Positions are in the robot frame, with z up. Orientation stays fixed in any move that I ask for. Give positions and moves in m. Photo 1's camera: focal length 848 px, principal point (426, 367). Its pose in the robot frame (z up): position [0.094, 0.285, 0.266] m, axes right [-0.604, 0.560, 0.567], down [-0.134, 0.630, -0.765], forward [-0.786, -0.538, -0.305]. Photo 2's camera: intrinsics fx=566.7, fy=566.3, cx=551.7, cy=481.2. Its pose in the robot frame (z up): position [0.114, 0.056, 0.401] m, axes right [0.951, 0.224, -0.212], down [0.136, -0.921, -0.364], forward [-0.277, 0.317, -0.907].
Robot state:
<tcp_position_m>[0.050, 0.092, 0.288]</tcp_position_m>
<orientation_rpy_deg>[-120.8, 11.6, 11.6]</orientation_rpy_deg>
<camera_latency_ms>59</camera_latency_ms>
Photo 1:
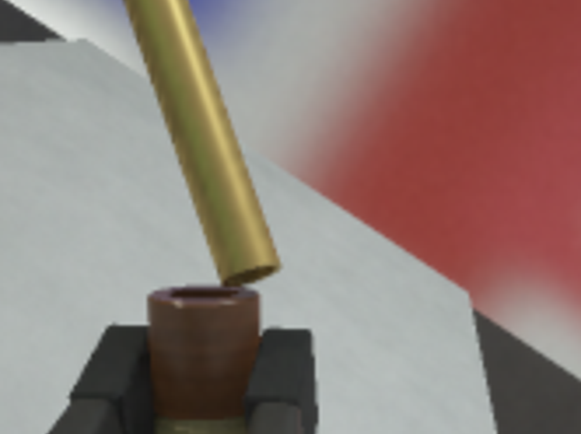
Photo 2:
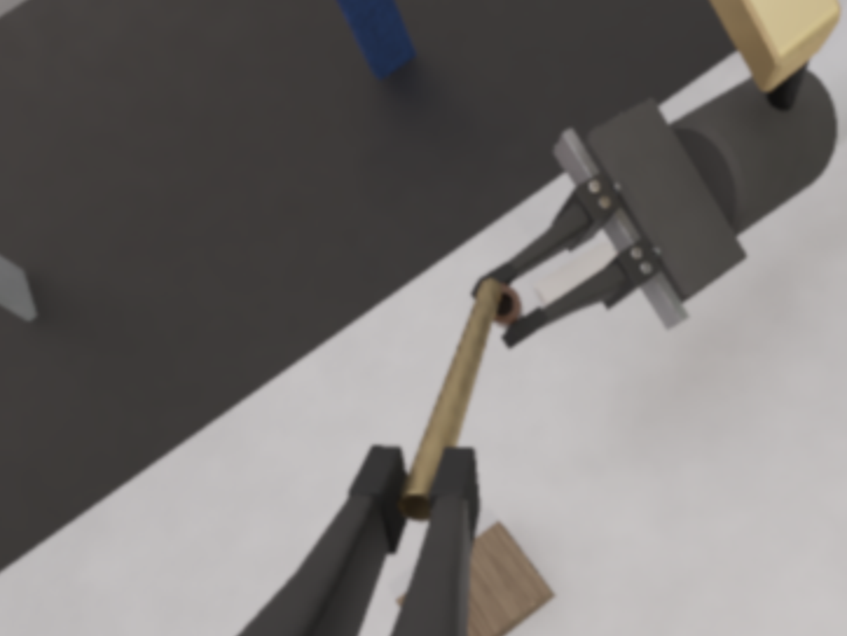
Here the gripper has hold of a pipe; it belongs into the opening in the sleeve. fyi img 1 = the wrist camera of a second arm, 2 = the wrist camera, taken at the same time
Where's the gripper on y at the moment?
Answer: 0.092
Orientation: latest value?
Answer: [-120.8, 11.6, 11.6]
